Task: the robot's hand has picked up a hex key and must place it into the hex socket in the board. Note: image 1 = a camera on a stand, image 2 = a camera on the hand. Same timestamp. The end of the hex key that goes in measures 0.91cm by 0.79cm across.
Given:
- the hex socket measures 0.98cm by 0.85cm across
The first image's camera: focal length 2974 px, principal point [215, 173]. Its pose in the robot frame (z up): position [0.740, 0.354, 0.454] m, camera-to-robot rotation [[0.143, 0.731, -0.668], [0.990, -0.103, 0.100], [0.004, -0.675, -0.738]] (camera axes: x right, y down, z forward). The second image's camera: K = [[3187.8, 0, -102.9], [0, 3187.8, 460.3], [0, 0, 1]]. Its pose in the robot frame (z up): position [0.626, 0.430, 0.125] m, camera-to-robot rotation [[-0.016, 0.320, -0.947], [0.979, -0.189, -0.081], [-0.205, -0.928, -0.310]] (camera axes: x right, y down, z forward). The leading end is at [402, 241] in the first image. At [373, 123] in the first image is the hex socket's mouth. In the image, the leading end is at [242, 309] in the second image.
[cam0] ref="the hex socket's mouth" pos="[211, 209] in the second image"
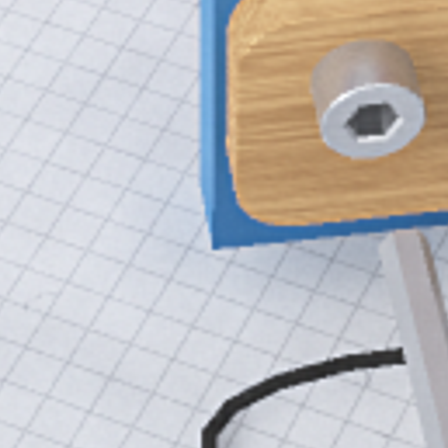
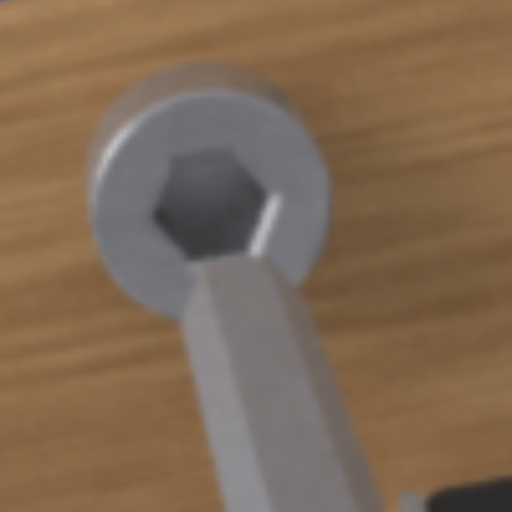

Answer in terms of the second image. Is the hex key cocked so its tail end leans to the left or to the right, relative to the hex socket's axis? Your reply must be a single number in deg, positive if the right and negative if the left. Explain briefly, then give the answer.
Leading end at [242, 309]
30 mm back along its center line: [282, 439]
If it were straight, that would be at [282, 438]
The difference has a component of 0.2 px to the right
At about 15.73 px/mm, that's 0.2 / 15.73 = 0.0 mm
Its tail end leans asin(0.0 / 30) = 0° that way
=> 0

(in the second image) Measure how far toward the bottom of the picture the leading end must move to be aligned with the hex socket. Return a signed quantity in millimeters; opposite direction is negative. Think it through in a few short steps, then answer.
Leading end at [242, 309], hex socket at [211, 209]
Gap along the axis ≈ 29.1 mm
Pushed straight in, it lands at [211, 210]
Its miss has a component of 1.0 px toward the bottom of the picture
Scale that way ≈ 11.98 px/mm
Offset = 1.0 / 11.98 = 0.1 mm
=> -0.1

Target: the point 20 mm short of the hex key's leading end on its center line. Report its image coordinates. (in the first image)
[424, 328]

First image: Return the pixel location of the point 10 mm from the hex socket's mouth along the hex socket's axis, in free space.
[383, 162]

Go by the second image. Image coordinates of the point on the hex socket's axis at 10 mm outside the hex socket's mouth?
[221, 241]

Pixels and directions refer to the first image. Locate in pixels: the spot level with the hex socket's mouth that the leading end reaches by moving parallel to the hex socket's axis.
[373, 123]
